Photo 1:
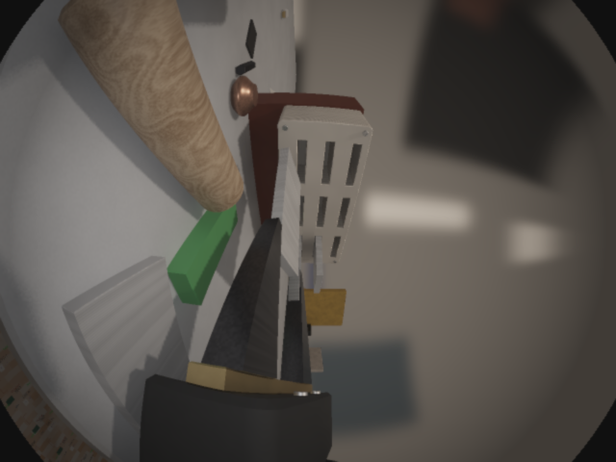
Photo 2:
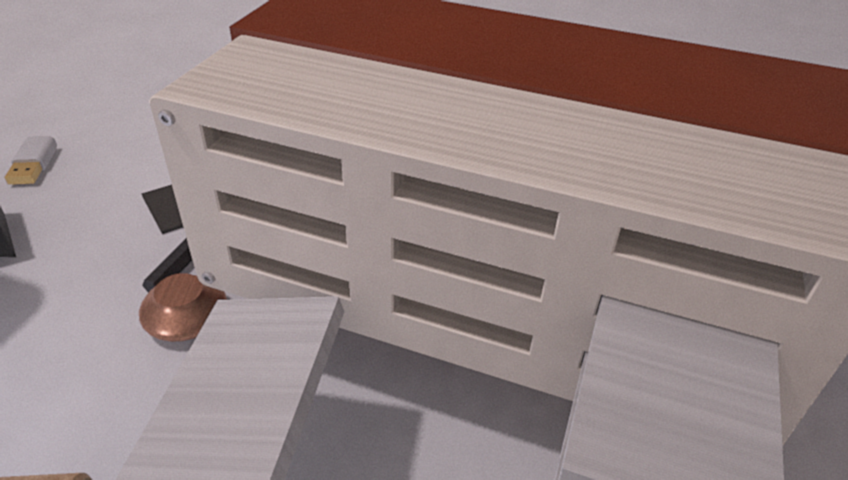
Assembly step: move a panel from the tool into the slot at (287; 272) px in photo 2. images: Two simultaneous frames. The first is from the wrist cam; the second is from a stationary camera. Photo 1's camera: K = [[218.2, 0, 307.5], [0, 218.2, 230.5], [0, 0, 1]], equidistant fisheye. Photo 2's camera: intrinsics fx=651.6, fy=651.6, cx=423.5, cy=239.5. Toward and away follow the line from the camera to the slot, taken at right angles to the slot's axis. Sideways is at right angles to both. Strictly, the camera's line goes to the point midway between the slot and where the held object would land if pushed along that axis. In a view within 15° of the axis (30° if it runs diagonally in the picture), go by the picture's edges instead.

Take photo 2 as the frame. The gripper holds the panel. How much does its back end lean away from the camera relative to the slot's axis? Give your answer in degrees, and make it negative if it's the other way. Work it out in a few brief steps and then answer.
If it were straight, the panel would be seen about 56° from end-on
It's seen about 51° from end-on
Its back end leans 56 - 51 = 5° toward the camera, so its tip points away from the camera
=> -5
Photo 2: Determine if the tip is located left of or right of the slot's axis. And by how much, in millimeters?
right, 4.1 mm
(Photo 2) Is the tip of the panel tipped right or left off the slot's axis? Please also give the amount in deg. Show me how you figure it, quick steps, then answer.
Tip at [280, 305]
50 mm back along its center line: [212, 451]
If it were straight, that would be at [177, 442]
The difference has a component of 33.0 px right
At about 4.09 px/mm, that's 33.0 / 4.09 = 8.1 mm
Its back end leans asin(8.1 / 50) = 9° that way, so its tip points left
=> left, 9°
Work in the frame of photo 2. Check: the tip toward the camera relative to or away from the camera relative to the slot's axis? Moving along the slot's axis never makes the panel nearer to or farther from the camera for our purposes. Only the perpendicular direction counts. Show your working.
Photo 2: tip at [280, 305], slot at [287, 272]
Photo 1: tip at [291, 167], slot at [301, 163]
Let g be the gap along the axis, d the offset away from photo 2's camera, and s the offset to the right in photo 2
s ≈ 4.1 mm
In photo 2 it looks 9.0 mm out along the axis: 0.8 g + 0.6 d - 0.01 s = 9.0
In photo 1 it looks -7.6 mm across the axis (right is positive): -0.86 d - 0.51 s = -7.6
Solving: g = 6.5 mm, d = 6.4 mm
=> away
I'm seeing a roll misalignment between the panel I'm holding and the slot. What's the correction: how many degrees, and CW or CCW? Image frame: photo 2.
14° CW
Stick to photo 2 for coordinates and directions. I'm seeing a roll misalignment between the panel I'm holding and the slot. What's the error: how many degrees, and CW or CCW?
14° CCW
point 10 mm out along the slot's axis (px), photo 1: [301, 169]
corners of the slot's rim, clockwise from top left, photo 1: [297, 140], [307, 140], [304, 183], [296, 183]
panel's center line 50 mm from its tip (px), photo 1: [287, 221]
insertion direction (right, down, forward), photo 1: [0.00, -0.75, 0.66]
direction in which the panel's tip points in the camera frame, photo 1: [0.00, -0.86, 0.51]
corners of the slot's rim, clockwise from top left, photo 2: [227, 246], [348, 282], [349, 299], [231, 264]
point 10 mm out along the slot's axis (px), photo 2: [270, 295]
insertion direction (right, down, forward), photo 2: [0.35, -0.61, 0.71]
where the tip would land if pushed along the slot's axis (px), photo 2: [291, 291]
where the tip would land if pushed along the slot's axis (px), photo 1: [291, 163]
